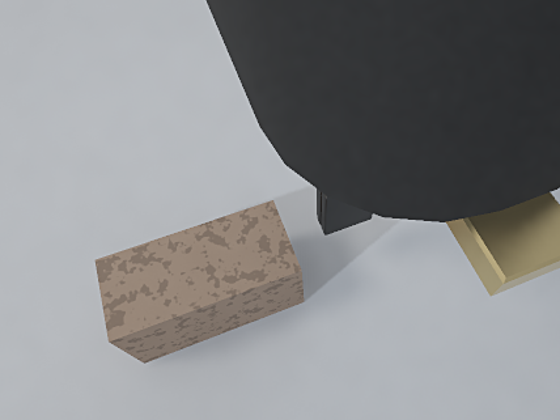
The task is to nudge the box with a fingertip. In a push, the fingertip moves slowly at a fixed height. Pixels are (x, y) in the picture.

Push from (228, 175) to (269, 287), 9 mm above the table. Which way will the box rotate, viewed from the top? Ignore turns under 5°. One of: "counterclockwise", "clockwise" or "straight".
clockwise

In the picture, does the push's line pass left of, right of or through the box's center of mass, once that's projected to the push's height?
Right of it

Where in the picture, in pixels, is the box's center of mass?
(208, 282)

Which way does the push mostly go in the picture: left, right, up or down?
down
